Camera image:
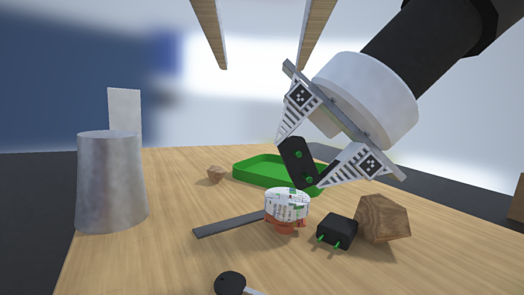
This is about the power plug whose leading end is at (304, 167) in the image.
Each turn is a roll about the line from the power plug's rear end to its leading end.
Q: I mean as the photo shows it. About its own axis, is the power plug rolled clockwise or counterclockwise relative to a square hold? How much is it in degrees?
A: Clockwise, 22°
